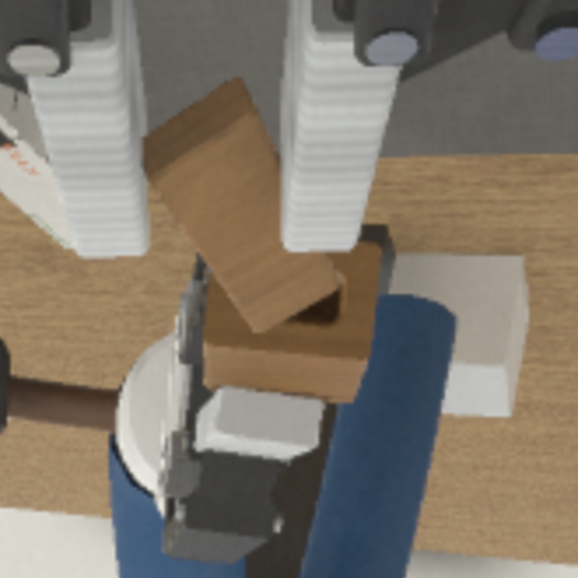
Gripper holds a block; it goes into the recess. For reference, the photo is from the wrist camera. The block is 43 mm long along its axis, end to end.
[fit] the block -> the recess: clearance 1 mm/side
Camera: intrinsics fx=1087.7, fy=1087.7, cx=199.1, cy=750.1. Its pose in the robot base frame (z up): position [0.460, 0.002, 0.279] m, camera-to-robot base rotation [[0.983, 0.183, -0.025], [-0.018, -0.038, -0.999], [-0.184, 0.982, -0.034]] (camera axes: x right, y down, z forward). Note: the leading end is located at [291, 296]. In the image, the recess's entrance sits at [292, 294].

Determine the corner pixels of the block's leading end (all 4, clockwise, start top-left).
[246, 306], [325, 259], [338, 287], [258, 333]

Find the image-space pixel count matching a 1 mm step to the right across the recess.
5.8

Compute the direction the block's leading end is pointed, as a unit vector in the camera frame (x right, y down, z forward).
[0.35, 0.07, 0.93]

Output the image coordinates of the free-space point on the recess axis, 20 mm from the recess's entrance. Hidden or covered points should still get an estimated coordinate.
[300, 238]

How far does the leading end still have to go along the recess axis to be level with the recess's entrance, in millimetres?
18.5 mm

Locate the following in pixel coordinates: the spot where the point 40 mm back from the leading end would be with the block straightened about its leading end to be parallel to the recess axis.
[312, 151]

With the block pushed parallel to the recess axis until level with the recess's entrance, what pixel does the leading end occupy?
[285, 343]

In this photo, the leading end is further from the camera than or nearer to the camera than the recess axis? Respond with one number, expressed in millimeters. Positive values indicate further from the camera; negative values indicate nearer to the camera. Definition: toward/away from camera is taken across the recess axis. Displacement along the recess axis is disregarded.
-8.5

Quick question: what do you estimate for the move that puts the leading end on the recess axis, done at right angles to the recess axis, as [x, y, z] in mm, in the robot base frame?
[-0.4, 0.2, -8.4]

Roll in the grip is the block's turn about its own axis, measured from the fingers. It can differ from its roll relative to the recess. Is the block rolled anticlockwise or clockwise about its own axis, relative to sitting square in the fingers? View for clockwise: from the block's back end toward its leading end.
anticlockwise

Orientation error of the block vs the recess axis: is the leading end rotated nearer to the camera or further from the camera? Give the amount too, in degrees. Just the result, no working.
nearer, 1 degree

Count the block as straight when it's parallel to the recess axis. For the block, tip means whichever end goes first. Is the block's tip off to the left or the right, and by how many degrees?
The right, 19°

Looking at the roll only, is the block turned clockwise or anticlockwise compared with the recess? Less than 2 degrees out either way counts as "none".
anticlockwise

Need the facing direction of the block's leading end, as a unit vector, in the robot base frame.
[0.33, -0.94, -0.03]
